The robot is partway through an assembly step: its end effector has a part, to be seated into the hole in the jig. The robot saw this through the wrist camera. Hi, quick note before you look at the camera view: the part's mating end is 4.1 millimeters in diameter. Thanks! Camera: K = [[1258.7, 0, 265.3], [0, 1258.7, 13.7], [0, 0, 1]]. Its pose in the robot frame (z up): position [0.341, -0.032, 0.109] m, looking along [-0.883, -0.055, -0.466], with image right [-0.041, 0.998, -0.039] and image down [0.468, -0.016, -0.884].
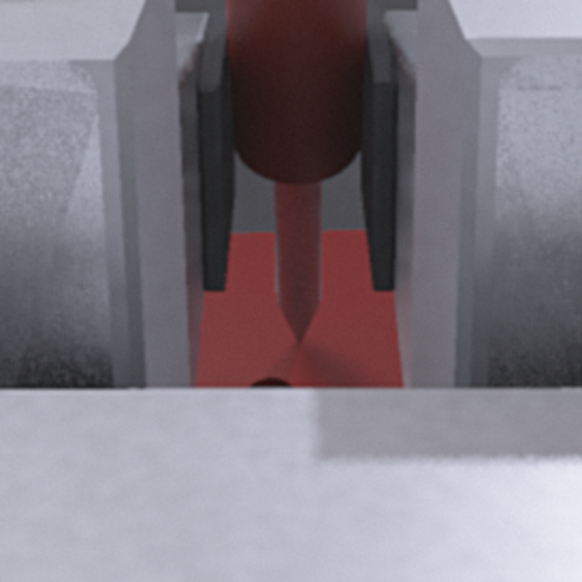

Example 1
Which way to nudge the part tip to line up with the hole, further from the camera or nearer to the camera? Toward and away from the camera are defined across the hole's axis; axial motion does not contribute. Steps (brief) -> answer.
Lower end at (299, 339), hole at (270, 395)
Gap along the axis ≈ 0.2 mm
Pushed straight in, it lands at (299, 341)
Its miss has a component of 52.6 px further from the camera
Scale that way ≈ 7.69 px/mm
Offset = 52.6 / 7.69 = 6.8 mm
Answer: Nearer
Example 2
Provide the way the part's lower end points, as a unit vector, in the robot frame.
[-0.21, -0.02, -0.98]
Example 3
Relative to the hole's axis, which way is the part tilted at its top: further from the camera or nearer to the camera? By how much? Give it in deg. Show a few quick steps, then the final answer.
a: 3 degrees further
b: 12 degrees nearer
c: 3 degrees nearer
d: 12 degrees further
If it were straight, the part would be seen about 48° from end-on
It's seen about 36° from end-on
Its top leans 48 - 36 = 12° nearer to the camera, so its lower end points further from the camera
Answer: b
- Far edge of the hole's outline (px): (270, 377)
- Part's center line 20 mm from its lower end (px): (298, 197)
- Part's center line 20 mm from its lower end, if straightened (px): (293, 165)
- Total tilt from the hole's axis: 12 degrees
